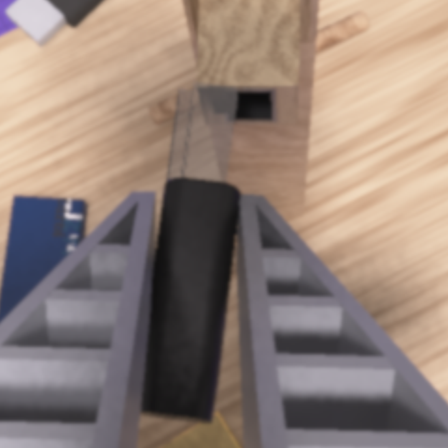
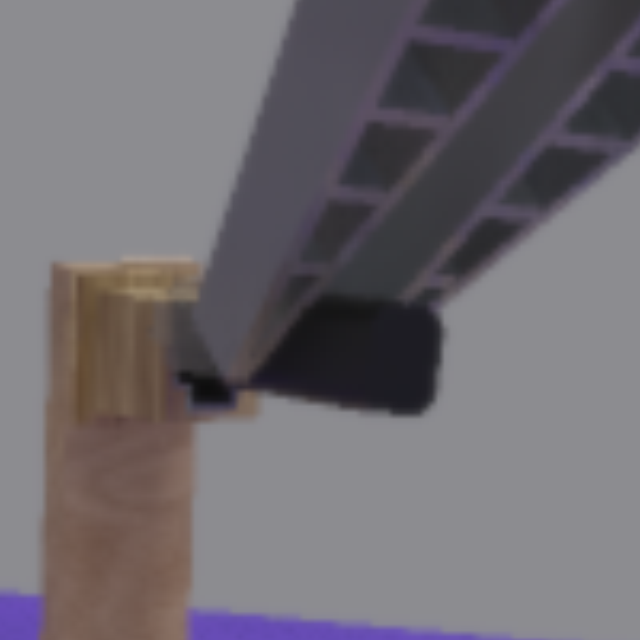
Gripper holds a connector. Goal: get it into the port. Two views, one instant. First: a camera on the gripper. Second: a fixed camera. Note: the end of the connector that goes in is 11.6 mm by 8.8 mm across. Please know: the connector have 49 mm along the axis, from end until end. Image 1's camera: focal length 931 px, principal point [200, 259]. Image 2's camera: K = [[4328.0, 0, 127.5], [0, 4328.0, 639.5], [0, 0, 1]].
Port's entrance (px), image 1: [249, 106]
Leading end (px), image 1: [214, 98]
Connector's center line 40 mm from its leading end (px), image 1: [181, 358]
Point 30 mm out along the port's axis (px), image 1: [246, 293]
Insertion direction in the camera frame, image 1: [0.03, -0.97, 0.22]
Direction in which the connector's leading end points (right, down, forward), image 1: [0.12, -0.97, 0.21]
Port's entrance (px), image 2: [213, 360]
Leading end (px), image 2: [187, 324]
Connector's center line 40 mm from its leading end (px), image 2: [363, 353]
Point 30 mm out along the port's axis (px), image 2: [362, 383]
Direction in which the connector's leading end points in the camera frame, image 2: [-0.52, -0.15, 0.84]
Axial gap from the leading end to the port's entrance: 1 mm
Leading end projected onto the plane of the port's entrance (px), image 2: [184, 323]
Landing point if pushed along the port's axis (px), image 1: [214, 94]
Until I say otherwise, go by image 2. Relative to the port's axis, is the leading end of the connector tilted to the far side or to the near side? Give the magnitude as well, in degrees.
Far side, 5°
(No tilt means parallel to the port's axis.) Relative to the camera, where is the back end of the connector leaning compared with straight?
Toward the camera
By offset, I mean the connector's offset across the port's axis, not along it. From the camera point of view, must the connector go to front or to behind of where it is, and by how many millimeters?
To behind, 6 mm
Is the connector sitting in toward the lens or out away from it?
in
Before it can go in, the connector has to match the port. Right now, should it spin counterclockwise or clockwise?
counterclockwise
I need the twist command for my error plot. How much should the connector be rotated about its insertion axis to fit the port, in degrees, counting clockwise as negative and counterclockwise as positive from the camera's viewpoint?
6°
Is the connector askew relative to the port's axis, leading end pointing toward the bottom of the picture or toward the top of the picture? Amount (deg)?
Up, 1°
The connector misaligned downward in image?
No
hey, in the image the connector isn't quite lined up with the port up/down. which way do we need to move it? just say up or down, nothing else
down
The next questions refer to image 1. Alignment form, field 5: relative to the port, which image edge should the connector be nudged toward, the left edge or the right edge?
Right edge
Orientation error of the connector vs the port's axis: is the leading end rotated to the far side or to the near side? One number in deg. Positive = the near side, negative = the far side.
0
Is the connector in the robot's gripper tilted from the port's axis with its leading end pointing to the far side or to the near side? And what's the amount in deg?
0°
